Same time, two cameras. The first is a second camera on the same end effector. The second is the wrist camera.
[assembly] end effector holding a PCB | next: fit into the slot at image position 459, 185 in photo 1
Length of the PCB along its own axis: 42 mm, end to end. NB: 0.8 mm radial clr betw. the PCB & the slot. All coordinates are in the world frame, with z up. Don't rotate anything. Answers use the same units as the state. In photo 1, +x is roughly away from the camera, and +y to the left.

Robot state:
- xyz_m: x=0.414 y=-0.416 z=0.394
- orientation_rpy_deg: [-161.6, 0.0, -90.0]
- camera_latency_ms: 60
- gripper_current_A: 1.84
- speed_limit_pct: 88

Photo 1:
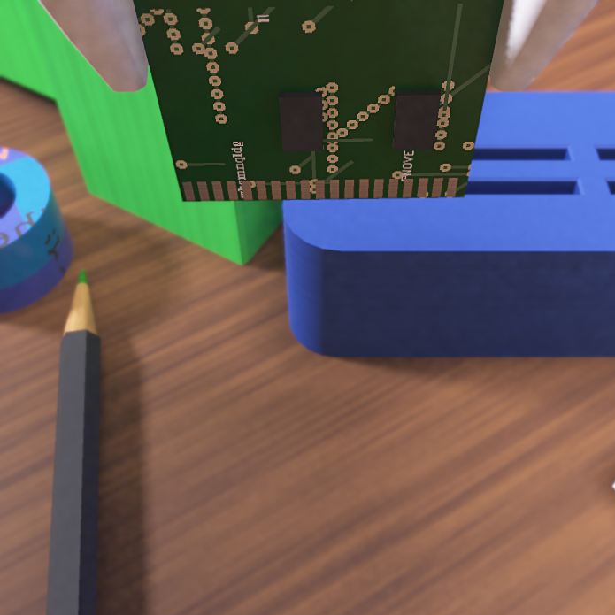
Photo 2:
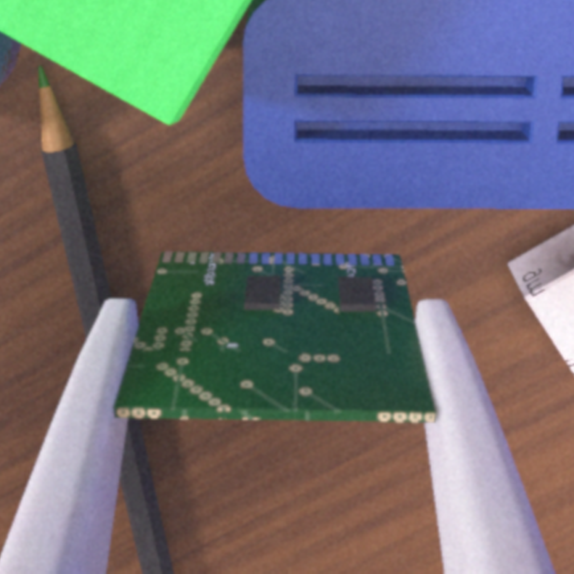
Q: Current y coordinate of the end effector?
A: -0.416 m
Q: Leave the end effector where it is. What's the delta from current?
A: x=0.000 y=0.000 z=0.000
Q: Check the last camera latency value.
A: 60 ms
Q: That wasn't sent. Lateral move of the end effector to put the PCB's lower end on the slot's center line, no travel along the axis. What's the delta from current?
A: x=0.017 y=-0.023 z=0.000
